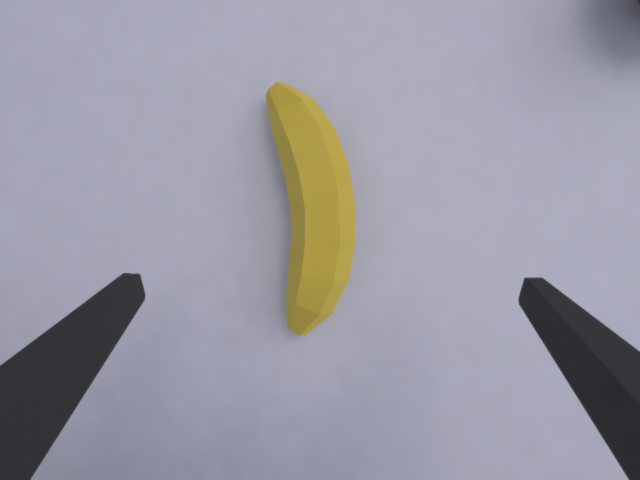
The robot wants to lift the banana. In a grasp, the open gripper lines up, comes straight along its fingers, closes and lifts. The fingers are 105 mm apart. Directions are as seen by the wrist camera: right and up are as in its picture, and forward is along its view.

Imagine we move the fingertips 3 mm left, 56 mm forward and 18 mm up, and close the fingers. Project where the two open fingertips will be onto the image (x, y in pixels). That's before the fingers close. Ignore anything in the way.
[195, 227] and [444, 228]

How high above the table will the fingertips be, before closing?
9 mm

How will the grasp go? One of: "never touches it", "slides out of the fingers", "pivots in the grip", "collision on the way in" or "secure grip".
secure grip

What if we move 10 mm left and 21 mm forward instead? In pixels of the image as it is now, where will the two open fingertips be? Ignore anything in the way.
[142, 277] and [457, 280]

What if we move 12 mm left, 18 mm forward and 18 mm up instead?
[131, 224] and [455, 226]
